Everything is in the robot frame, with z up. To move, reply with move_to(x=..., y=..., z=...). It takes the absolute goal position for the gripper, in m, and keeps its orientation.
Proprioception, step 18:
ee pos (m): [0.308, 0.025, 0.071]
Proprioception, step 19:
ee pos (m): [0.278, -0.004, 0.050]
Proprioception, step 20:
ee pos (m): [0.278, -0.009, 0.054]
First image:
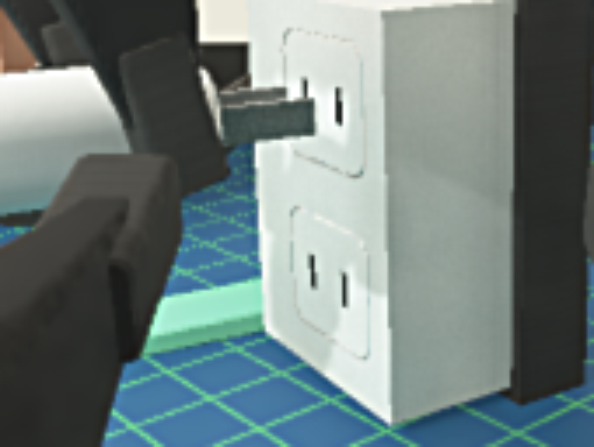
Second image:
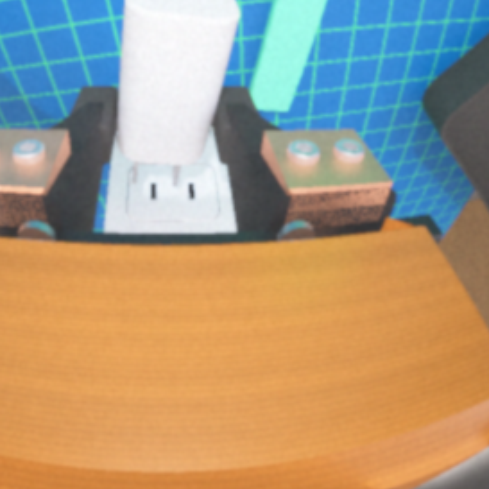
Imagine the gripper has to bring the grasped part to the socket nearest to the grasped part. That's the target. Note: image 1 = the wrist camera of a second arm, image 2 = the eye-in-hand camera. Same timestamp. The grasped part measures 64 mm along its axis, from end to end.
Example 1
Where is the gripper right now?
[0.278, -0.009, 0.054]
